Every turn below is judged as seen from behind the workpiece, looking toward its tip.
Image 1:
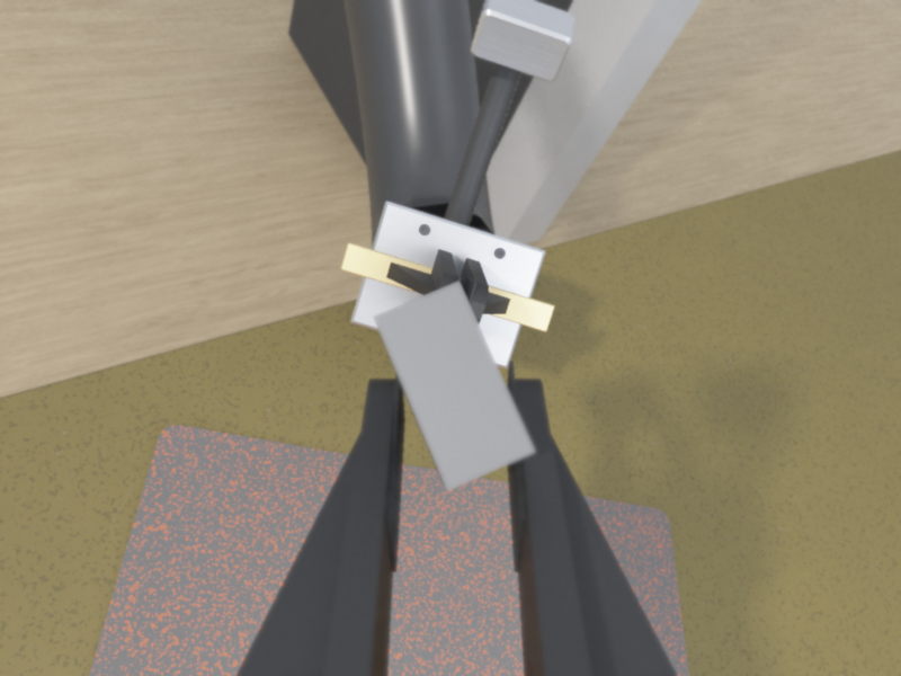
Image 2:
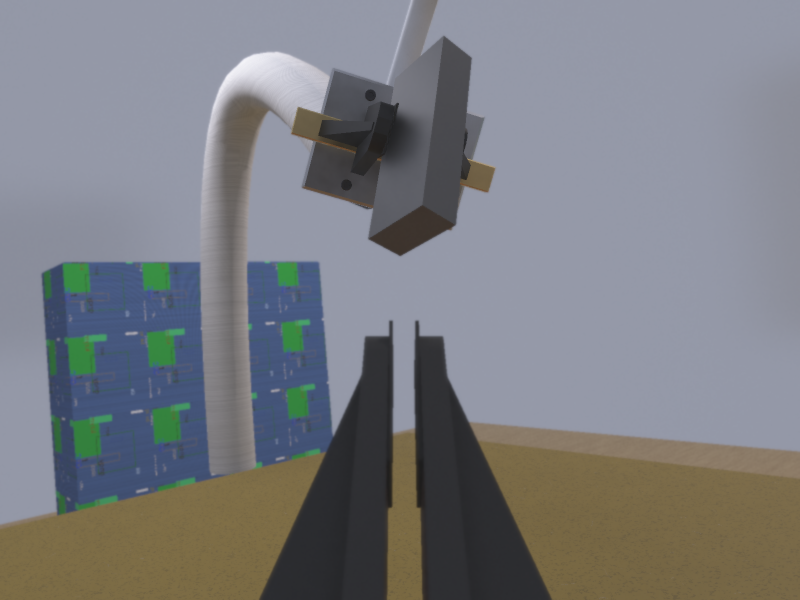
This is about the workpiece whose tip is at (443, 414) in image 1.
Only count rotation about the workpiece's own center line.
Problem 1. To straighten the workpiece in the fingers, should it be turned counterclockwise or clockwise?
clockwise
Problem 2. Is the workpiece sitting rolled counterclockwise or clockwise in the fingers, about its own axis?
counterclockwise
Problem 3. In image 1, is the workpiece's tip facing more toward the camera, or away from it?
away
